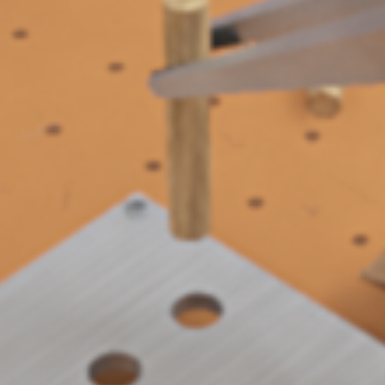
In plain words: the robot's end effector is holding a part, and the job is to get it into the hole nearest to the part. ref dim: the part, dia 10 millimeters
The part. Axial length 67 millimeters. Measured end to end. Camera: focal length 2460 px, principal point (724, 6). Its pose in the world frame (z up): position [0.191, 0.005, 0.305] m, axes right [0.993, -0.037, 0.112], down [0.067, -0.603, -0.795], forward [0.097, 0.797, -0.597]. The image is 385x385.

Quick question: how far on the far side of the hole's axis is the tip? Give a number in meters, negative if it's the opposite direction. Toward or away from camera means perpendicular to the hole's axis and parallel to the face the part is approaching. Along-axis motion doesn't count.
0.0005
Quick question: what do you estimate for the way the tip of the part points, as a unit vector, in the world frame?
[0.00, 0.00, -1.00]
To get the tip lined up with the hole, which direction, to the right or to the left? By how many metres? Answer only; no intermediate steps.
Right, 0.0011 m
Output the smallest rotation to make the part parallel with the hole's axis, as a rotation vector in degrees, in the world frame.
[0, 0, 0]
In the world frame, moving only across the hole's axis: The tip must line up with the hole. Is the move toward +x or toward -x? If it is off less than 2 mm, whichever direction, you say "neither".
neither
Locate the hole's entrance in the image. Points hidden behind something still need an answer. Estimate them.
(197, 310)
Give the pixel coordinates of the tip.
(190, 227)
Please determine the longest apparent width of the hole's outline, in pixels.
53 px
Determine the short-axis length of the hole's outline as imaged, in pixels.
36 px
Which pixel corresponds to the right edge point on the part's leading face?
(212, 226)
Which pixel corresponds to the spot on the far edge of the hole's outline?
(196, 292)
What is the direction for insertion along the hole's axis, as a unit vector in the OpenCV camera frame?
[-0.11, 0.79, 0.60]
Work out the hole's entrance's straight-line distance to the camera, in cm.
60.5 cm
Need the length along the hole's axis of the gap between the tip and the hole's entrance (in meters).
0.0264 m
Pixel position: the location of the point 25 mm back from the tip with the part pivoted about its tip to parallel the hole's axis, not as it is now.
(188, 145)
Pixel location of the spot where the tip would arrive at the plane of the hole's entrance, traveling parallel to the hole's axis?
(192, 309)
